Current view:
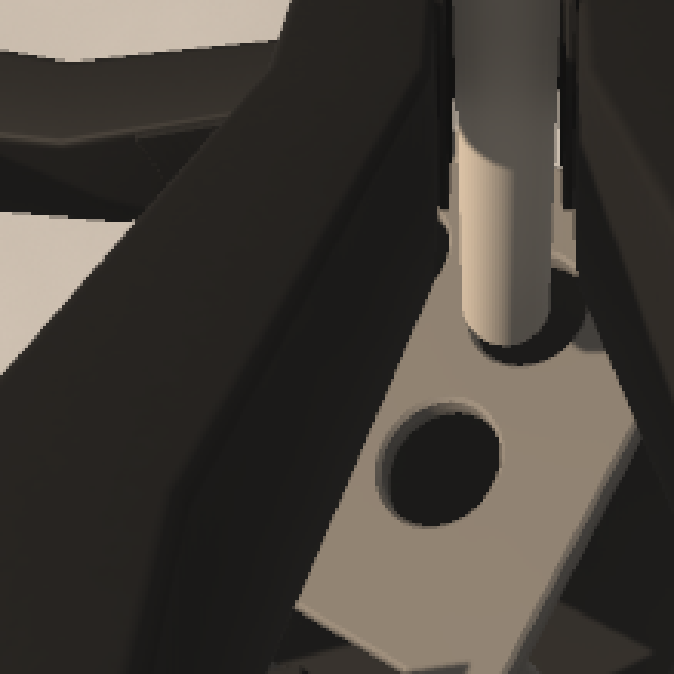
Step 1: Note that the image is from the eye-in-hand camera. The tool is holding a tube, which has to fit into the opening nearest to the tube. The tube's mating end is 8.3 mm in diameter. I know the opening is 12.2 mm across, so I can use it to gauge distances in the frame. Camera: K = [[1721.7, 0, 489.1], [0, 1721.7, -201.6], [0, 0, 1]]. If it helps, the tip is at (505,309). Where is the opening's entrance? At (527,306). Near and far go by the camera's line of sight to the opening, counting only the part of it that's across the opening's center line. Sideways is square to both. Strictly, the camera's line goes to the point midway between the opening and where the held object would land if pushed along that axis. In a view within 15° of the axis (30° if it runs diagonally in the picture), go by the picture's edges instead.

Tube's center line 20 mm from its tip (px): (506,193)
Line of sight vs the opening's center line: 34°
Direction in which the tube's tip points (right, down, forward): [0.00, 0.72, 0.69]
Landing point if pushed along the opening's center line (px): (528,347)
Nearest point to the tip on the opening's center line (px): (505,268)
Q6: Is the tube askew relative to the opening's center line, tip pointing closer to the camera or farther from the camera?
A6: Farther
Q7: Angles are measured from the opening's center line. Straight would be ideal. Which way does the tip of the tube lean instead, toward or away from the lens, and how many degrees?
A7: Away from the lens, 8°
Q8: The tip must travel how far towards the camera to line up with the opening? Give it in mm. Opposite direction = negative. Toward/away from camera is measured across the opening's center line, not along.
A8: -4.0
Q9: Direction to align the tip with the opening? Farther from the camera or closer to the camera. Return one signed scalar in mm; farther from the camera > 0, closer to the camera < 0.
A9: 4.0
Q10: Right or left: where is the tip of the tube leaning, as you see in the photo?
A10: left
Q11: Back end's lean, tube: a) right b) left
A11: a
